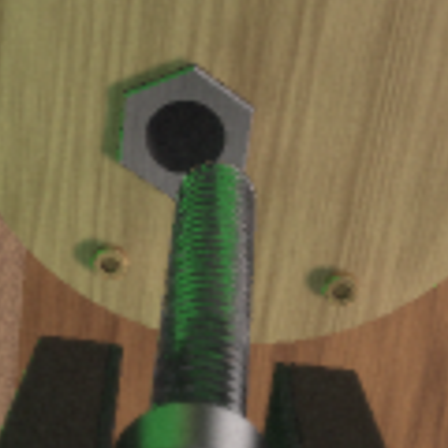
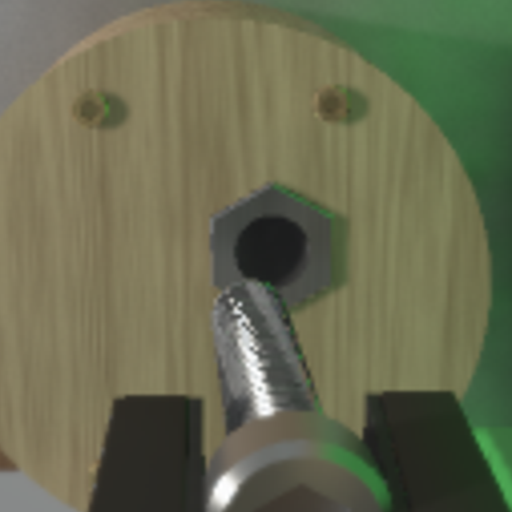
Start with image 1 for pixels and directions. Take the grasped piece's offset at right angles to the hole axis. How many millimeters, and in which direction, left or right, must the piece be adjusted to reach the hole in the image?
4 mm, left
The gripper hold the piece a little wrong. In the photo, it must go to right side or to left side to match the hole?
Left side
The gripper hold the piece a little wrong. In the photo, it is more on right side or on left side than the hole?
Right side
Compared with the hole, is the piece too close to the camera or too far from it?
Too close
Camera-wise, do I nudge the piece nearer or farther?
farther
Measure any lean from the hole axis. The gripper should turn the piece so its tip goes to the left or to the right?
So the tip goes to the left.
